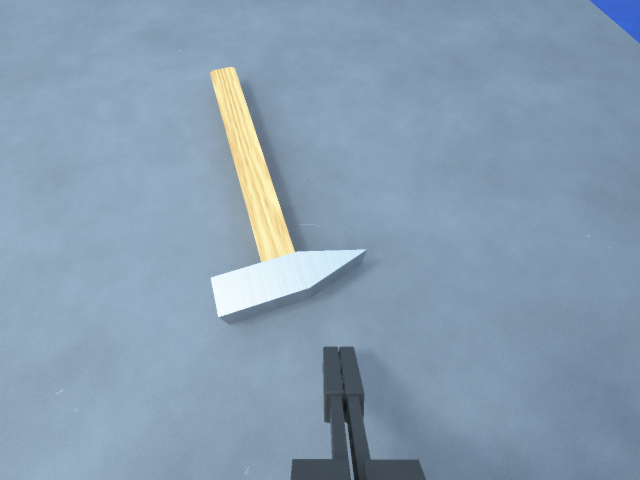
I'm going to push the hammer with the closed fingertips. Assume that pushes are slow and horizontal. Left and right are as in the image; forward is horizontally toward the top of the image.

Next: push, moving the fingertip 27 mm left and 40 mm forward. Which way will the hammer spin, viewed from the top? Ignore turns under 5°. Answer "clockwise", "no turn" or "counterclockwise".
no turn

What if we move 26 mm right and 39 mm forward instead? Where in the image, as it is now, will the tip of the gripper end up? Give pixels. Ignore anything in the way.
(387, 278)

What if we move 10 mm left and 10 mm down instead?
(317, 360)

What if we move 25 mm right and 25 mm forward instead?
(387, 305)
